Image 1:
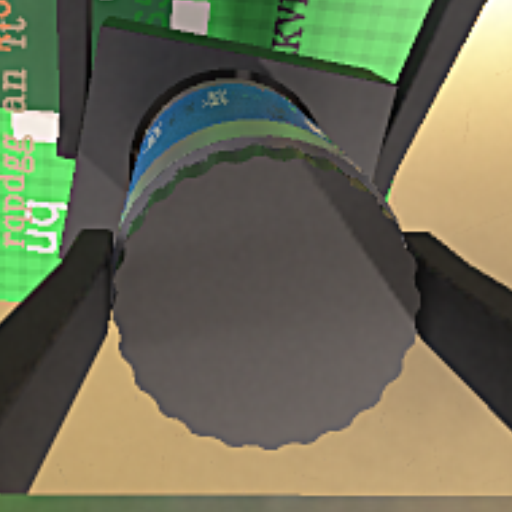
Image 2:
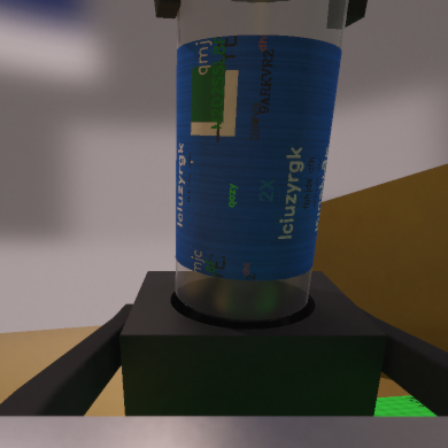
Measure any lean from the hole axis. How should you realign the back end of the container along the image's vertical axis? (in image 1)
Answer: Tilt it down
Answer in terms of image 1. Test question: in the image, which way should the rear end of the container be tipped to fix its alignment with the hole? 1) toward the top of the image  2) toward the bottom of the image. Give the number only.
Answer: 2
